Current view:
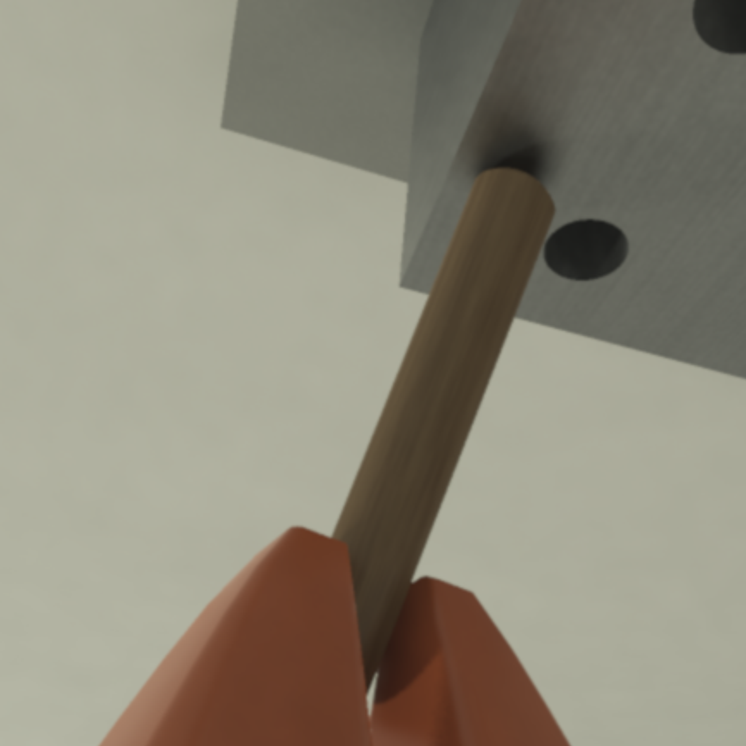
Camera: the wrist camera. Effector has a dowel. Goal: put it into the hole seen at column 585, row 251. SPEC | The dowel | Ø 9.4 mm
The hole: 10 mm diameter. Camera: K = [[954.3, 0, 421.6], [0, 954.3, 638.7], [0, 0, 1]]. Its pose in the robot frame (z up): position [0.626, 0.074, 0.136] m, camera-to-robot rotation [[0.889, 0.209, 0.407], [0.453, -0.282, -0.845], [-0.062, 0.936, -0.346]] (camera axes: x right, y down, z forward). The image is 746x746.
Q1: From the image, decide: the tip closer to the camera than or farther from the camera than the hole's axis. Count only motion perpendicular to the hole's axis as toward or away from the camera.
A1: Closer

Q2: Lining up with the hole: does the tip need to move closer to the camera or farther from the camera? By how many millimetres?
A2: Farther, 10.7 mm

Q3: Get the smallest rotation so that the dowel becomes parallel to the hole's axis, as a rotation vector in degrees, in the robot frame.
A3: [-18, 10, 0]

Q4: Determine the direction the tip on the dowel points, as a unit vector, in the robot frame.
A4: [0.17, 0.31, -0.93]

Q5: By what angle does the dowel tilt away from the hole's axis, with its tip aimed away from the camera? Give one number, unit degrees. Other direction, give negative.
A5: -10

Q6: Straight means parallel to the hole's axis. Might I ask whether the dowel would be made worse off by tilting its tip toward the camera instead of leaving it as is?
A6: Yes

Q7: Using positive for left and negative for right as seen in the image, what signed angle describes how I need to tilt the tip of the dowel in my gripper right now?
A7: 19°

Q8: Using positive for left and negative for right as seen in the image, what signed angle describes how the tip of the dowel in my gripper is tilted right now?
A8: -19°

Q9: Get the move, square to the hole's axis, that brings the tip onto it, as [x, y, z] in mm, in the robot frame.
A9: [12.4, -4.6, 0.0]
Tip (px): [516, 193]
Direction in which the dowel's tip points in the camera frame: [0.36, -0.93, 0.13]
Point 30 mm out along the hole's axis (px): [584, 473]
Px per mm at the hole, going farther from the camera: 6.2
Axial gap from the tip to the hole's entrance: 1.5 mm
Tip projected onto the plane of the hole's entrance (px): [517, 182]
